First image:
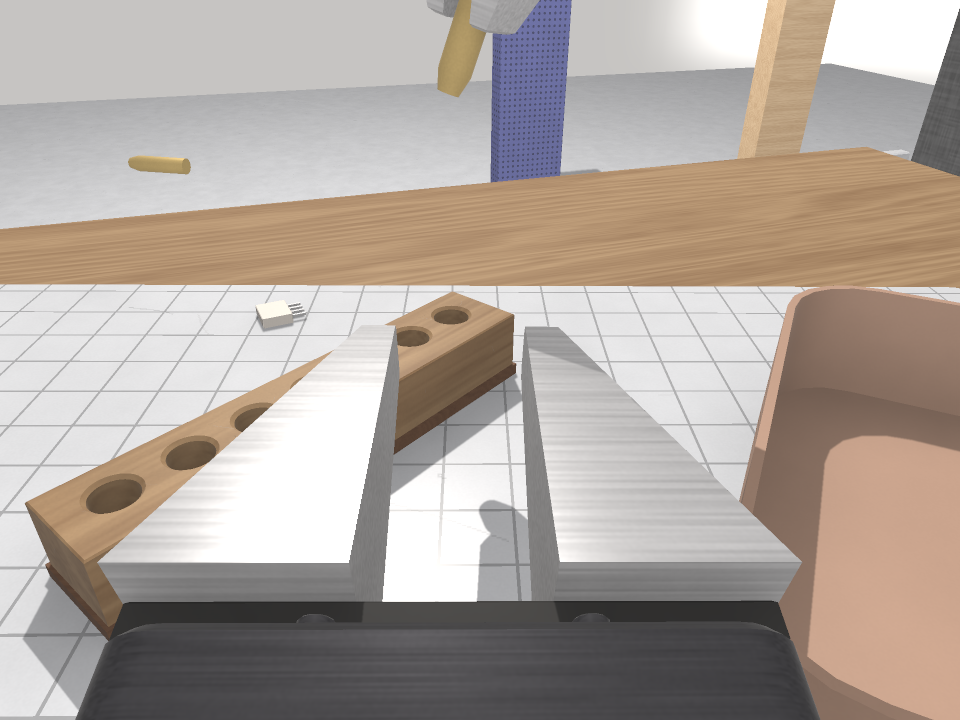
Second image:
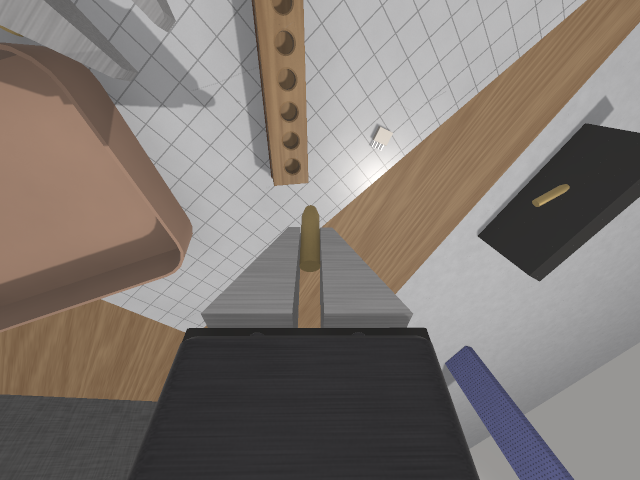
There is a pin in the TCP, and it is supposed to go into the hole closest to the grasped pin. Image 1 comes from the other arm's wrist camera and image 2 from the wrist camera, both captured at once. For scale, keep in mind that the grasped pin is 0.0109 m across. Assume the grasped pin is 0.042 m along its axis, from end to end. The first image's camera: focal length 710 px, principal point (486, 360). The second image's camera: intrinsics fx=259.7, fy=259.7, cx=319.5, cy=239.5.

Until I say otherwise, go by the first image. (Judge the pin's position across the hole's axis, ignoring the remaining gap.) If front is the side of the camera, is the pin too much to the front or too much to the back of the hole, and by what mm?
Too much to the back, 1.9 mm.

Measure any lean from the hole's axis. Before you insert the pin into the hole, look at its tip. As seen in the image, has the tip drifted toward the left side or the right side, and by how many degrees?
The left side, 20 degrees

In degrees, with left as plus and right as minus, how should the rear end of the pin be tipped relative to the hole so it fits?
+20°

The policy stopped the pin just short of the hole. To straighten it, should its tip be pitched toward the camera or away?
Its tip should be pitched away from the camera.
